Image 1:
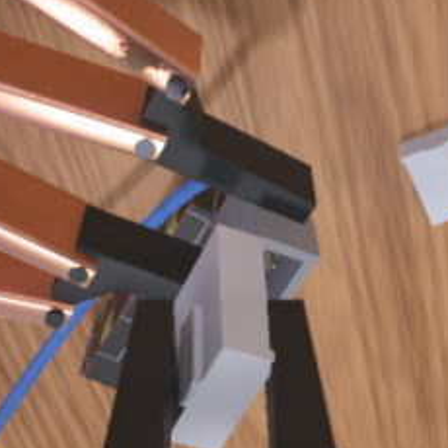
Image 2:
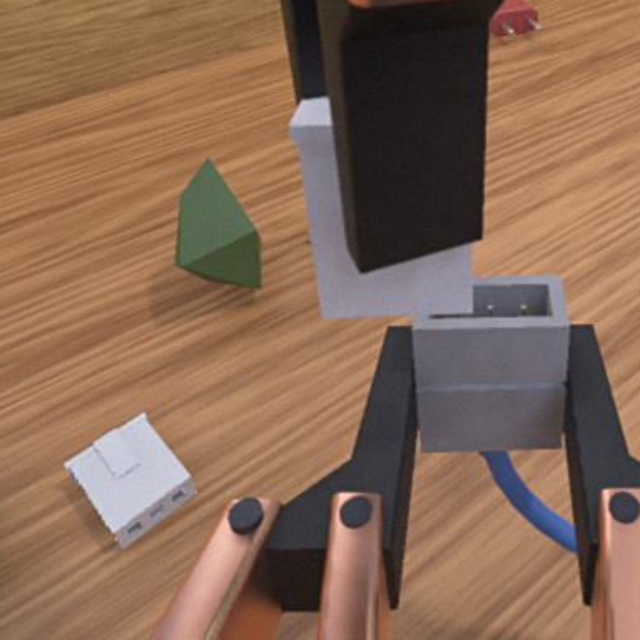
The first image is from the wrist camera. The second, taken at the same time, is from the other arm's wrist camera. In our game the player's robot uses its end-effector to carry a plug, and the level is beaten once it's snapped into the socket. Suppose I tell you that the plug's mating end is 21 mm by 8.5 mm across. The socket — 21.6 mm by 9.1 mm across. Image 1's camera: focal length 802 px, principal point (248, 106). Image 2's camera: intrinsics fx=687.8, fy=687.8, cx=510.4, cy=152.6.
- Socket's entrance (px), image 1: (261, 290)
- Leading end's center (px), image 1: (216, 270)
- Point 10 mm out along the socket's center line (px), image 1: (265, 325)
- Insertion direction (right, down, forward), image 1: [-0.05, -0.51, 0.86]
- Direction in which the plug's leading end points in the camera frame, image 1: [-0.06, -0.51, 0.86]
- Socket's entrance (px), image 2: (490, 300)
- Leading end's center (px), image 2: (400, 298)
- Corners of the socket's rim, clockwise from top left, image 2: (431, 286), (548, 283), (553, 316), (428, 319)
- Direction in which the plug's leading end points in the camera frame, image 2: [-0.01, 0.89, 0.45]
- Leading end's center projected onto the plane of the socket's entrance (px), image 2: (406, 374)
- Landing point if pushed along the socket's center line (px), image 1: (214, 219)
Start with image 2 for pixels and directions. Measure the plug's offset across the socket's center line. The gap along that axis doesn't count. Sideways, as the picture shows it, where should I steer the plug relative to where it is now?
Further right
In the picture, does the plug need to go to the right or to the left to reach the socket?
It needs to go to the right.
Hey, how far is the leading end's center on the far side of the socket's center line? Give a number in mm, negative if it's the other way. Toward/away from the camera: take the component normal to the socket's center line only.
-16.6
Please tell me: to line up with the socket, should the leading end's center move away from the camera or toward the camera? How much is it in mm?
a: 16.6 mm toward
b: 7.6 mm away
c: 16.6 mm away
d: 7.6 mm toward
c
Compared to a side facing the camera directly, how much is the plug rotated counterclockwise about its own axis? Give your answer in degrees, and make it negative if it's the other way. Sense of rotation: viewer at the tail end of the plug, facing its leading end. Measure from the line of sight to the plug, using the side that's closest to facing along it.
-6.7
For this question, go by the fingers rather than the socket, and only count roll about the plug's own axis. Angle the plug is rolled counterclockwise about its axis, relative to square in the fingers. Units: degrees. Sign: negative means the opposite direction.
-23.5
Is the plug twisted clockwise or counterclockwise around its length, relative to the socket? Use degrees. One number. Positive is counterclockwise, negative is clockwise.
1.3
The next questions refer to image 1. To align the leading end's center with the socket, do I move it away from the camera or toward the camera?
Away
